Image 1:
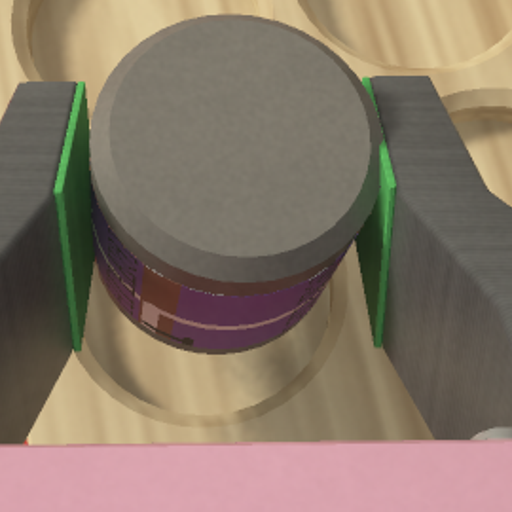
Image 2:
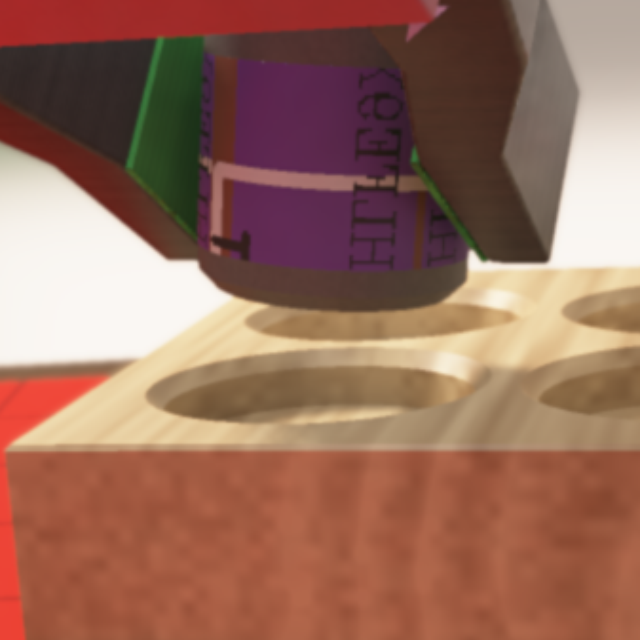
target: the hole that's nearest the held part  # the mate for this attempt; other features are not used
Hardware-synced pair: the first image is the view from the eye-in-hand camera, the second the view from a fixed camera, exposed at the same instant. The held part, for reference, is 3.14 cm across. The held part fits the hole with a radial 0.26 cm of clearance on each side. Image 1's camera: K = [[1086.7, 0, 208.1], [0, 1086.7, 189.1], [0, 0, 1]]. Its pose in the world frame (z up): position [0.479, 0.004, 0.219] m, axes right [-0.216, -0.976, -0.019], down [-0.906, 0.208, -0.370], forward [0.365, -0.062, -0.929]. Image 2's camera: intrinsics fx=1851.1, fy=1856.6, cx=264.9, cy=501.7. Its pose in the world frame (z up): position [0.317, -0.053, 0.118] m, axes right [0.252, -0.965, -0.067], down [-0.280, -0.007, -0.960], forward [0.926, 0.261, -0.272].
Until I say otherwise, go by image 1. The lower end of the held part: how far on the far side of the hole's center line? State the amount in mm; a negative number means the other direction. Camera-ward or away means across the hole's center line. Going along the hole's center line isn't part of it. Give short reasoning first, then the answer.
Image 1: lower end at (212, 241), hole at (202, 281)
Image 2: lower end at (331, 287), hole at (317, 382)
Let g be the gap along the axis, d the offset away from image 1's camera, and s the offset to the right in image 1
s ≈ 1.6 mm
In image 1 it looks 5.0 mm out along the axis: 0.29 g + 0.96 d - 0.02 s = 5.0
In image 2 it looks 10.8 mm out along the axis: 0.98 g + 0.2 d - 0.08 s = 10.8
Solving: g = 10.7 mm, d = 2.0 mm
=> 2.0

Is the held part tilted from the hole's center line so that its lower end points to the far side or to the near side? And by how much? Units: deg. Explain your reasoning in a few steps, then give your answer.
If it were straight, the held part would be seen about 19° from end-on
It's seen about 21° from end-on
Its back end leans 21 - 19 = 2° to the far side, so its lower end points to the near side
=> Near side, 2 deg

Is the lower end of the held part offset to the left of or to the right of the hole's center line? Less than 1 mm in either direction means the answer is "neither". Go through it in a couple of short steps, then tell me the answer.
Lower end at (212, 241), hole at (202, 281)
Gap along the axis ≈ 10.7 mm
Pushed straight in, it lands at (213, 266)
Its miss has a component of 11.3 px right
Scale that way ≈ 7.13 px/mm
Offset = 11.3 / 7.13 = 1.6 mm
=> Right

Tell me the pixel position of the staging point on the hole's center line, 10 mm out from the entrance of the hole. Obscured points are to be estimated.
(201, 259)

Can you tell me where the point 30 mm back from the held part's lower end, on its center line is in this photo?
(238, 144)

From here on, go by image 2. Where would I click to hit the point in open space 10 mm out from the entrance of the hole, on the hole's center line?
(312, 297)

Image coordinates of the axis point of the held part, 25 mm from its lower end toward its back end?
(342, 67)

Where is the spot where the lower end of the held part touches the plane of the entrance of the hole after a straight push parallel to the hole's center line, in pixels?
(336, 378)

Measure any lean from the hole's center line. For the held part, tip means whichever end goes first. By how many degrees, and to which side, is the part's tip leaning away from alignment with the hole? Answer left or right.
6 degrees, left

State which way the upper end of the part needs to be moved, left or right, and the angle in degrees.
Left, 6 degrees

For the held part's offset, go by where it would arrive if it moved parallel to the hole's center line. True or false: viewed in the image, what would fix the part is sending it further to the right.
False

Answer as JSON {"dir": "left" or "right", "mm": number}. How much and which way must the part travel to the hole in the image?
{"dir": "left", "mm": 2.2}

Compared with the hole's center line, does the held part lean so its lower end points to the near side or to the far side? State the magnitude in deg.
Far side, 2 deg

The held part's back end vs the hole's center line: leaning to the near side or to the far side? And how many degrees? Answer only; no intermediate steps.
Near side, 2 deg
